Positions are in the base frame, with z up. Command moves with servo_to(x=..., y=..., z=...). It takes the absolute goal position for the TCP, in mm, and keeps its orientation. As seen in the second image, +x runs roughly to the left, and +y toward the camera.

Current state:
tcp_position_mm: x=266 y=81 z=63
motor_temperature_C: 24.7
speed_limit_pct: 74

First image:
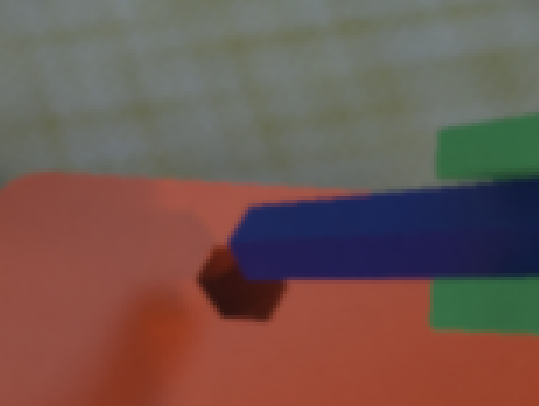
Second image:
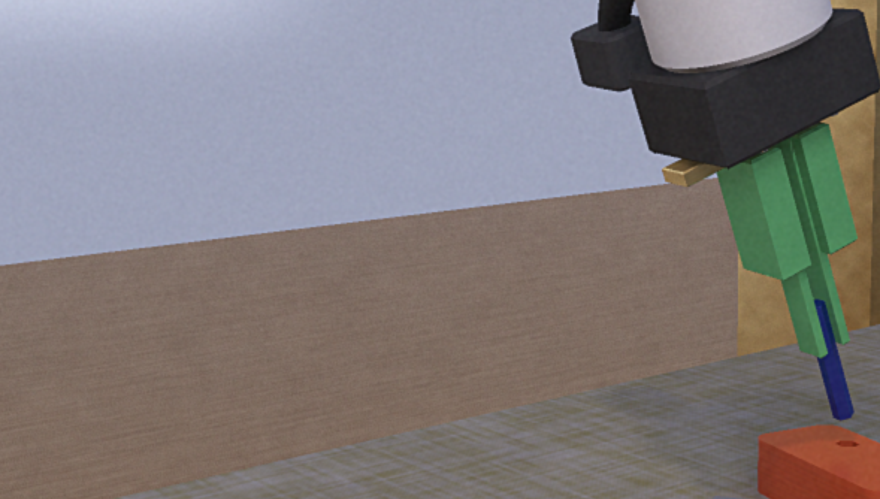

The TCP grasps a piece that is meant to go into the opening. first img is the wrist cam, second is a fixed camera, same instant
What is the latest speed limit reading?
74%
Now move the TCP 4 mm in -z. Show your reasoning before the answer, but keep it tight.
Now at x=266 y=81 z=63
Move by x=0 y=0 z=-4
x: 266 + 0 = 266
y: 81 + 0 = 81
z: 63 - 4 = 59
Answer: servo_to(x=266, y=81, z=59)
